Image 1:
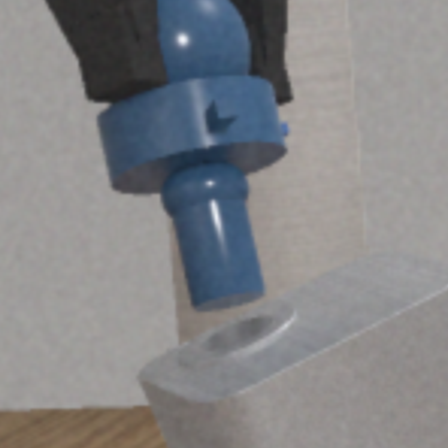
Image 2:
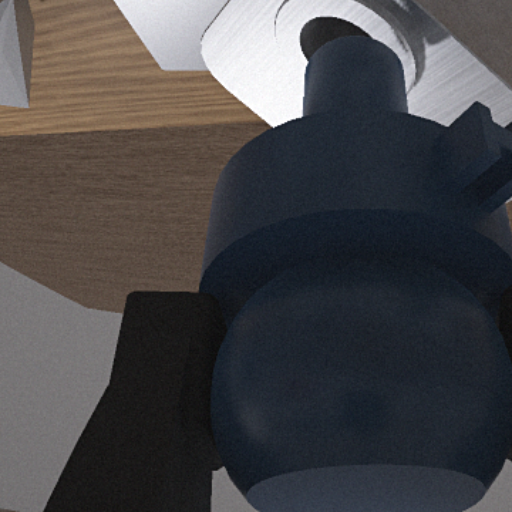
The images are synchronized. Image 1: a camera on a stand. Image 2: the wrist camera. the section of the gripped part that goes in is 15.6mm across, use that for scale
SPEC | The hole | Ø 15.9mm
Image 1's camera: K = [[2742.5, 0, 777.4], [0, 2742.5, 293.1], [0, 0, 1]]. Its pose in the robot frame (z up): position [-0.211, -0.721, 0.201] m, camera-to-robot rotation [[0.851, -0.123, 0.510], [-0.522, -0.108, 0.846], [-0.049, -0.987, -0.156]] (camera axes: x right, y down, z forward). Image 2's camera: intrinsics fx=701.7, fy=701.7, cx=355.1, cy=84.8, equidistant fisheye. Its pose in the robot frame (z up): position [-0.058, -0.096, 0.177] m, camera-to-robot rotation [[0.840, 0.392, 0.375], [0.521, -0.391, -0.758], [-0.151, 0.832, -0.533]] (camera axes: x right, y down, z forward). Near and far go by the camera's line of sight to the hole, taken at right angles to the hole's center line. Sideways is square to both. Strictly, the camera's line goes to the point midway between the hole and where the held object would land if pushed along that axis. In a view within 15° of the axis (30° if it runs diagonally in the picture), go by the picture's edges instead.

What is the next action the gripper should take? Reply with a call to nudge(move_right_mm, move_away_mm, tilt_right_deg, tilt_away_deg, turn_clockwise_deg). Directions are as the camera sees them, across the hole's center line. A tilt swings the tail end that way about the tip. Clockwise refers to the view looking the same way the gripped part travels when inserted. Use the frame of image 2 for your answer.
nudge(-3.5, 4.1, -20, 17, 0)
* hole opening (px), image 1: (236, 333)
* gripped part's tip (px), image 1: (229, 301)
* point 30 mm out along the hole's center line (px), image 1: (181, 201)
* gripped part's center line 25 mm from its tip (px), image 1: (203, 186)
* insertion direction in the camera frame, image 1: [0.32, 0.90, 0.31]
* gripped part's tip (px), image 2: (354, 73)
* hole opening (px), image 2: (341, 54)
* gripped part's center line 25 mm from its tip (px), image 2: (357, 193)
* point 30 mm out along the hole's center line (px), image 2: (252, 189)
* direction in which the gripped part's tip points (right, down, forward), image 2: [-0.02, -0.64, 0.77]
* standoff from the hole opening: 0.0055 m
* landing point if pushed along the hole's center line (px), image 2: (368, 51)
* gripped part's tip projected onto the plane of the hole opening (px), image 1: (239, 325)
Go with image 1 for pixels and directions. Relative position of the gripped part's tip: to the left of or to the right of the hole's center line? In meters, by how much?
right, 0.0011 m
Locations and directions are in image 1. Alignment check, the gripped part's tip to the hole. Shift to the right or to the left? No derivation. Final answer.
left
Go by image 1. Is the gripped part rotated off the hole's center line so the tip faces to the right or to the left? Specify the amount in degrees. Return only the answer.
left, 10 degrees
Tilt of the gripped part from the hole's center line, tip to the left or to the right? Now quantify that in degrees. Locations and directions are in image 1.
left, 10 degrees
